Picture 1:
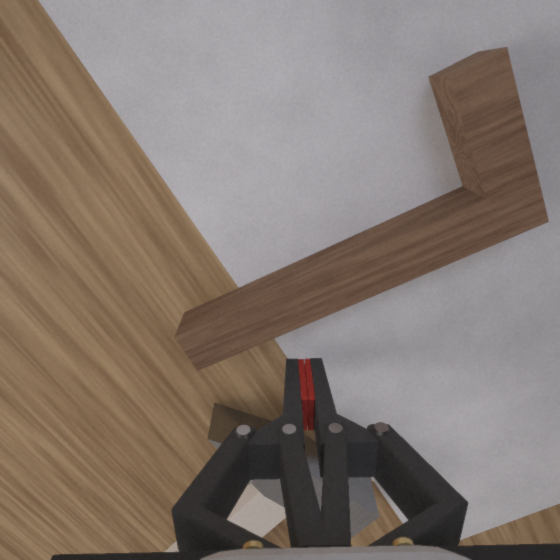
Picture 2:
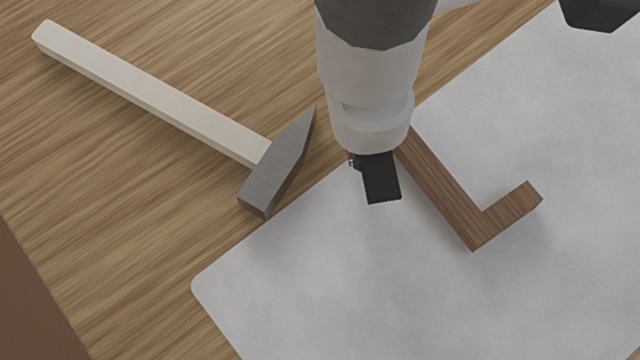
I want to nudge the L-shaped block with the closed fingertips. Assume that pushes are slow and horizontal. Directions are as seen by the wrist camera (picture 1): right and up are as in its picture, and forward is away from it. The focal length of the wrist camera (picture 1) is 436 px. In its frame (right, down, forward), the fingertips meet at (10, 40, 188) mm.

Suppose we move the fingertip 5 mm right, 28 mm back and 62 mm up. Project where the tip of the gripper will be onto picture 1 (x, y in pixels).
(321, 221)

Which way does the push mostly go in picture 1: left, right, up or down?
up

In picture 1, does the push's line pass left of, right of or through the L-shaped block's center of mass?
Left of it

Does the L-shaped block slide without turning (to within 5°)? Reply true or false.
false

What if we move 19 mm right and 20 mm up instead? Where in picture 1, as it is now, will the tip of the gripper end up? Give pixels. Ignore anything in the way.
(348, 326)
